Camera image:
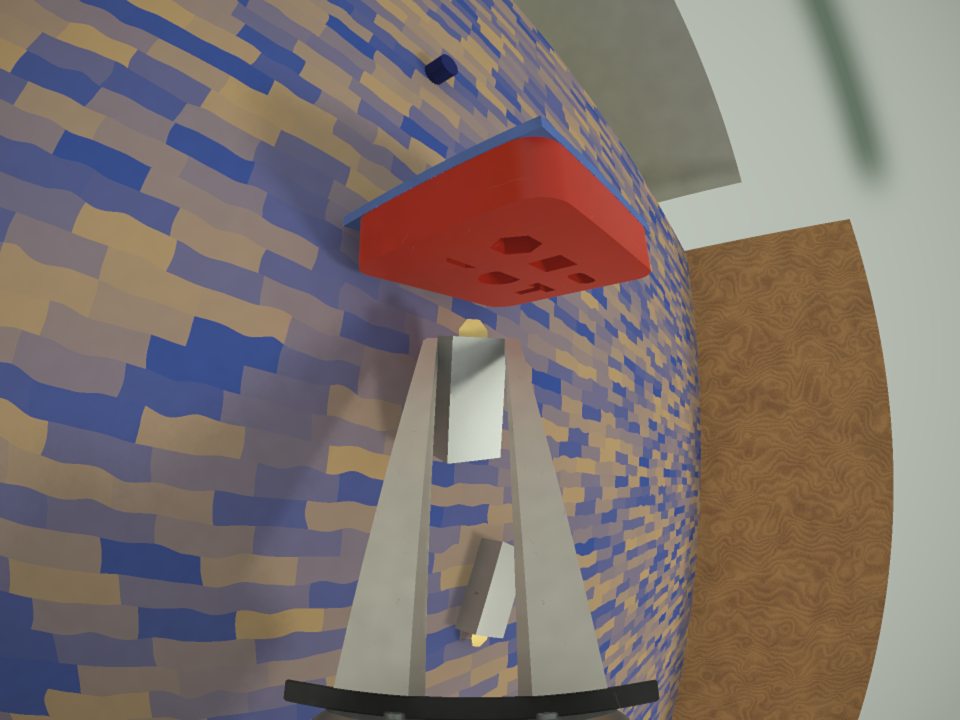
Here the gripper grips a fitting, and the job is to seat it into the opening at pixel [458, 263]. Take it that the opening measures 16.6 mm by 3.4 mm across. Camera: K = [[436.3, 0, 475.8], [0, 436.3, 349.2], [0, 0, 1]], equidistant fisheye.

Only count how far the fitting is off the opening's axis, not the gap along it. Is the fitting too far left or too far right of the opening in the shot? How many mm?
Right, 4.5 mm

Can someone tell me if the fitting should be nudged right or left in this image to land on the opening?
It should be nudged left.

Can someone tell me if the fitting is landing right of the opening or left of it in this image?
It's landing right of it.

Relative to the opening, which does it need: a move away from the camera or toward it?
toward

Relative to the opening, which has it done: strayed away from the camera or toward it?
away

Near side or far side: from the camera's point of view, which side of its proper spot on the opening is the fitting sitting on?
Far side

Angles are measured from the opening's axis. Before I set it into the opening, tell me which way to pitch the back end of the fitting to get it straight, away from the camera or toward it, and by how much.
Toward the camera by 10°

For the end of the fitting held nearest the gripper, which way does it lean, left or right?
left

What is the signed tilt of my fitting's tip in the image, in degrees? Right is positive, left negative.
5°

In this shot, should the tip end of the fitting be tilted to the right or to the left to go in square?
It should be tilted to the left.
